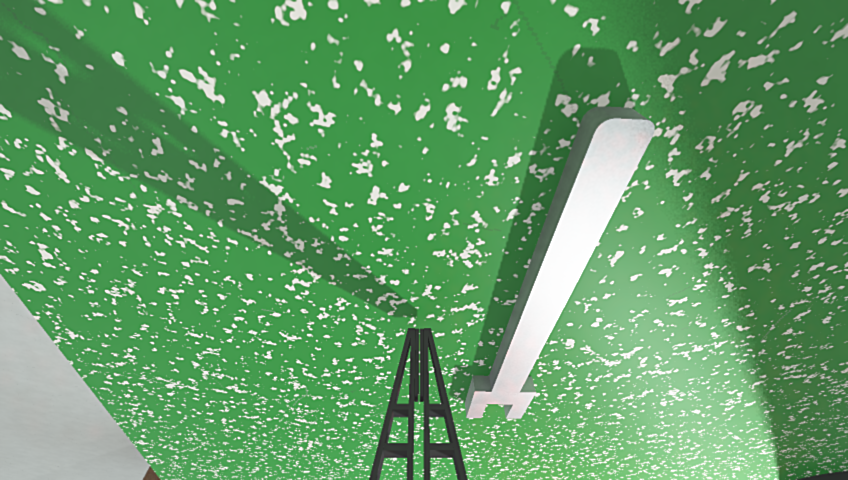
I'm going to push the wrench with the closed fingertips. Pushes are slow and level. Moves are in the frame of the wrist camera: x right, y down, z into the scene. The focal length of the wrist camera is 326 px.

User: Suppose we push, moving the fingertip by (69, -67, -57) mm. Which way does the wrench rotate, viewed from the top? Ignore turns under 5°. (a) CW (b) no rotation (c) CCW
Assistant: a
